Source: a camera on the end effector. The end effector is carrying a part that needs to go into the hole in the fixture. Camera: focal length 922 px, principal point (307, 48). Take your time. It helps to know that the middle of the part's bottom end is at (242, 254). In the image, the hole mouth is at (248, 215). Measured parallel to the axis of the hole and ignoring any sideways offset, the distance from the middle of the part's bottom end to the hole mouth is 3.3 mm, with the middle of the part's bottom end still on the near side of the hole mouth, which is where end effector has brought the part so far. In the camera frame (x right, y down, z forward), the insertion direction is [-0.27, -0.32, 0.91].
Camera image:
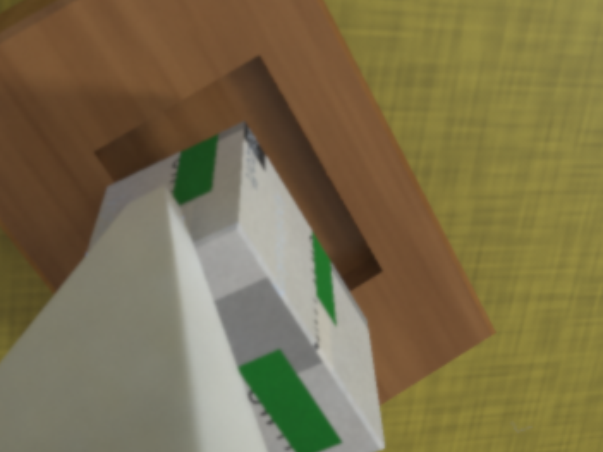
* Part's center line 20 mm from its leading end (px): (236, 360)
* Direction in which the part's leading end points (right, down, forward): [-0.03, -0.39, 0.92]
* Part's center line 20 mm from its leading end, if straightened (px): (278, 346)
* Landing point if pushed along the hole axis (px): (237, 241)

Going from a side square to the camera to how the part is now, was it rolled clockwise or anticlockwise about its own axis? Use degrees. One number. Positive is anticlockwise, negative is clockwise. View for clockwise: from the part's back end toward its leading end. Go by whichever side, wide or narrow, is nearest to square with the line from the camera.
31.2

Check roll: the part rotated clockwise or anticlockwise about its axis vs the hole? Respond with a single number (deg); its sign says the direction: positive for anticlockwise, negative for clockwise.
0.9

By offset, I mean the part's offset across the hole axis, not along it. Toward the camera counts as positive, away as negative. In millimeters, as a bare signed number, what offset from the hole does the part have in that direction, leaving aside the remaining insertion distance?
-3.0

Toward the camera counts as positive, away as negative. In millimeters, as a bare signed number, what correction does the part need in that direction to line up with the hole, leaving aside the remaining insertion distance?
3.0

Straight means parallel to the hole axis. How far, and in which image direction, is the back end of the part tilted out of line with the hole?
14.0° to the left
